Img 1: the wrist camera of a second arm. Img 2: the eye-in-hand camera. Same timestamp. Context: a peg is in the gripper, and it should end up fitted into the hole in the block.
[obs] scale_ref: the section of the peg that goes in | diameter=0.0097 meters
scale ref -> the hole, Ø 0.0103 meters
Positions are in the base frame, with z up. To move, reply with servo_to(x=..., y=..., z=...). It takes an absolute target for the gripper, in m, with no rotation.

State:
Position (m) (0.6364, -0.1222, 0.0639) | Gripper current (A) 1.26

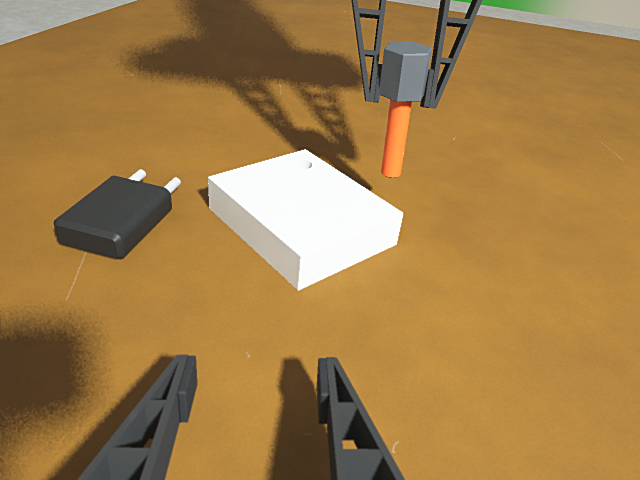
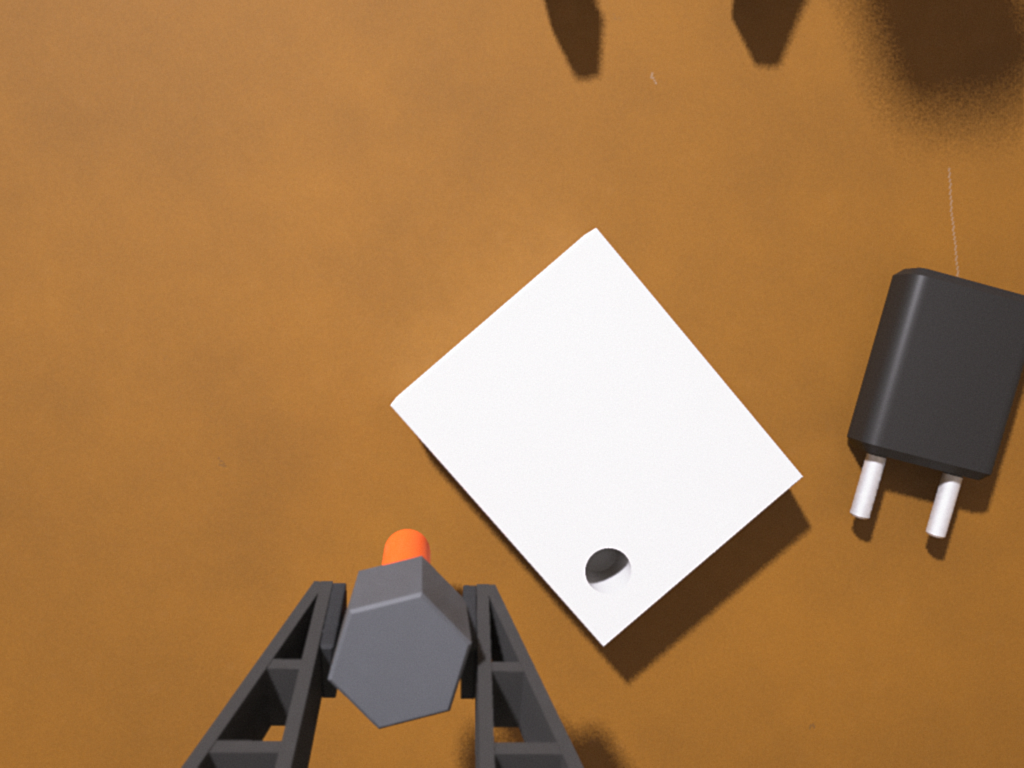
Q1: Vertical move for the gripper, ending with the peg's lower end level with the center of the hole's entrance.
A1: servo_to(x=0.6364, y=-0.1222, z=0.0616)
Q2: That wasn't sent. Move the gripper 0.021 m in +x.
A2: servo_to(x=0.6574, y=-0.1222, z=0.0639)
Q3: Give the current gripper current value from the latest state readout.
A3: 1.26 A
